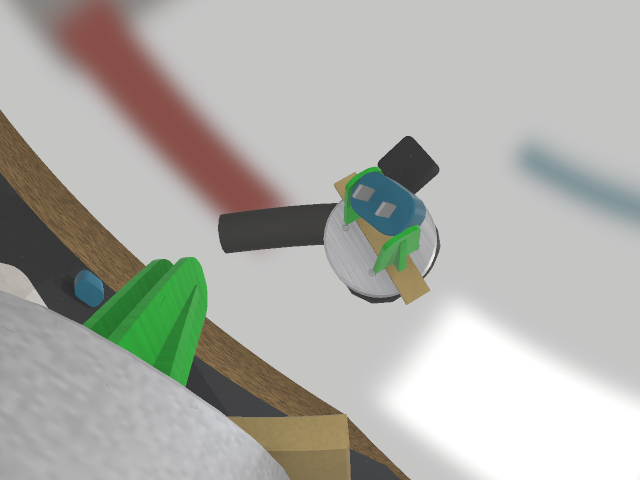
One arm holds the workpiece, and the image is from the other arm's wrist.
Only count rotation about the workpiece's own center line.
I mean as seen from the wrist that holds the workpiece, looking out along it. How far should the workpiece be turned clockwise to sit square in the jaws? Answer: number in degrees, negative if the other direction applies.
-19

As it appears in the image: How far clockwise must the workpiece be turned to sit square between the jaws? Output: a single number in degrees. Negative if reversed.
+19

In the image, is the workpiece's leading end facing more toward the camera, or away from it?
Toward
